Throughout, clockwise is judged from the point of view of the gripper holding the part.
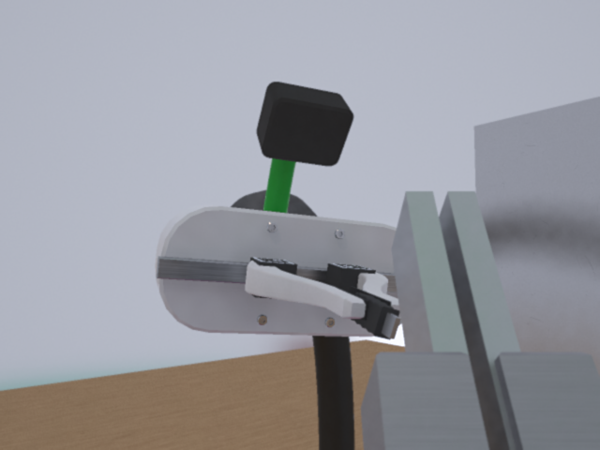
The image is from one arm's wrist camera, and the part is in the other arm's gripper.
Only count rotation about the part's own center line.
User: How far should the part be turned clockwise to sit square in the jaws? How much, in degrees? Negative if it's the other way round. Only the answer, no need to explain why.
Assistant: 10
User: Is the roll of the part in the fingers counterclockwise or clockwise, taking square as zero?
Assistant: counterclockwise
